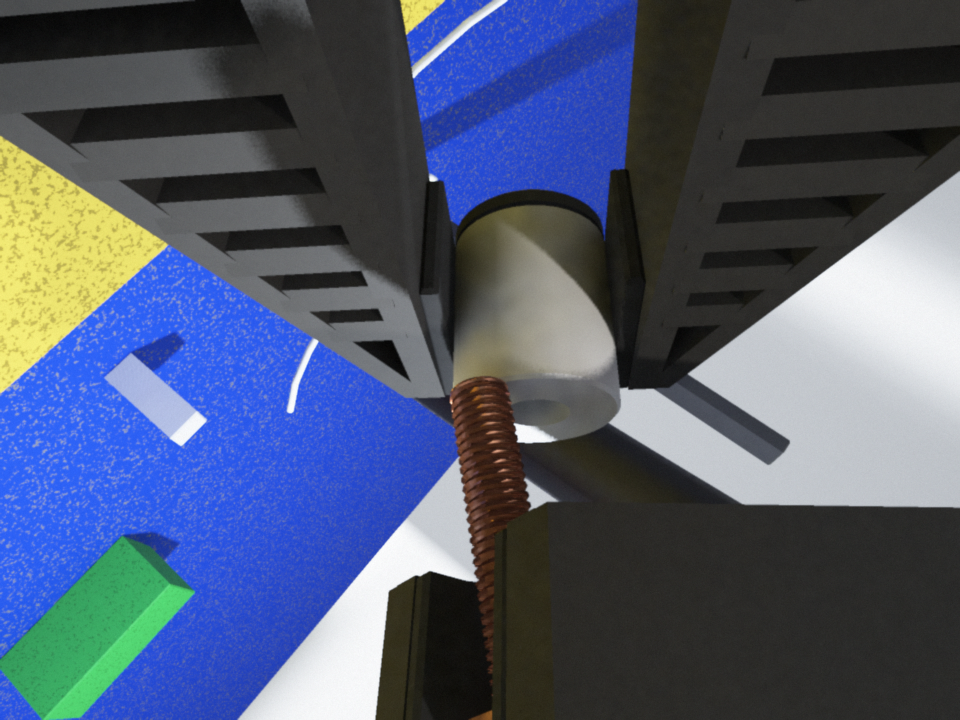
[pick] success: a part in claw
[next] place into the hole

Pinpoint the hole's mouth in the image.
[536, 413]
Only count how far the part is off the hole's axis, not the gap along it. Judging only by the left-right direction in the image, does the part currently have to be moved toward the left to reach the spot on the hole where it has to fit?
No
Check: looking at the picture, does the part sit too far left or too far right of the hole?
Too far left
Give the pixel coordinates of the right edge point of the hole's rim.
[570, 412]
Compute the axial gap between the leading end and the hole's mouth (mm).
0.7 mm
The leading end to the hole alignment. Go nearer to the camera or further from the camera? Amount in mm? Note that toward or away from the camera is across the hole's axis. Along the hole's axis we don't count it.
further, 7.6 mm
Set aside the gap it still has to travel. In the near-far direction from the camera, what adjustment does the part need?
Move it farther from the camera.
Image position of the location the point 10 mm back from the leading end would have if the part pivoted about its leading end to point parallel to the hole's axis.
[478, 489]
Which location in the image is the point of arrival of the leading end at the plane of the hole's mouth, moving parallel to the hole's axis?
[478, 384]
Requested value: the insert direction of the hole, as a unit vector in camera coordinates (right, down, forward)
[0.00, -0.89, 0.46]
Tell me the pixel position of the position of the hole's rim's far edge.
[535, 426]
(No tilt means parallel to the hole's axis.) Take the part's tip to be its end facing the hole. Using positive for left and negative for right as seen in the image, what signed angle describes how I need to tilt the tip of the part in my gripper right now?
-8°
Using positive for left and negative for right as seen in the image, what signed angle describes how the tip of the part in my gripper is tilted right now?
8°
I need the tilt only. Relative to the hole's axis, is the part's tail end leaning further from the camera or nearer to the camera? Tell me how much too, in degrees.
nearer, 5°
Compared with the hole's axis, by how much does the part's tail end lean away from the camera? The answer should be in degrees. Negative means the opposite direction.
-5
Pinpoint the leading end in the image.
[478, 390]
